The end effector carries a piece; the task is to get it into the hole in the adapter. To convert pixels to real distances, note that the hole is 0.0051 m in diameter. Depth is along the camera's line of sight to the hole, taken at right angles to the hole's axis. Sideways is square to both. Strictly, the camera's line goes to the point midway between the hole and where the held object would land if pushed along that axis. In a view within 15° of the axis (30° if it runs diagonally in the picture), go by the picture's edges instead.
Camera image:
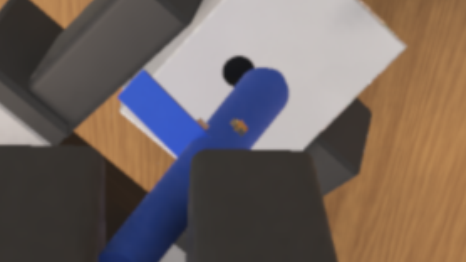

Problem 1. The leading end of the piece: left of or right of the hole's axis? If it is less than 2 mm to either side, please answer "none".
Right

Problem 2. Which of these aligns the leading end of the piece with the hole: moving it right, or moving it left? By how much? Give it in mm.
Left, 4 mm

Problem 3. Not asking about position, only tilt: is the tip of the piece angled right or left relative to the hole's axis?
Right

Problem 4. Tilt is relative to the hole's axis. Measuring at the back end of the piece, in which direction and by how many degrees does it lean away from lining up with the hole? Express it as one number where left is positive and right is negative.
+17°

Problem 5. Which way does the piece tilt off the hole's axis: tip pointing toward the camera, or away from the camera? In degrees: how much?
Away, 7°

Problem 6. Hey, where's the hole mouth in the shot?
(238, 71)

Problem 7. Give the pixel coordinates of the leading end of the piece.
(271, 82)

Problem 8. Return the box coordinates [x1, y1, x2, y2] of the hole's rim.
[222, 55, 255, 87]

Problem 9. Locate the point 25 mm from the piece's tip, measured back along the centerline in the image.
(228, 136)

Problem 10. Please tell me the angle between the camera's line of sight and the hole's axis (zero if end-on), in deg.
17°

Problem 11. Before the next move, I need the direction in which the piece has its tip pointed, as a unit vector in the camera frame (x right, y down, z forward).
[0.33, -0.36, 0.87]

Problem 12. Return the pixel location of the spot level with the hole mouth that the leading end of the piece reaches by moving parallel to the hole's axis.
(265, 68)
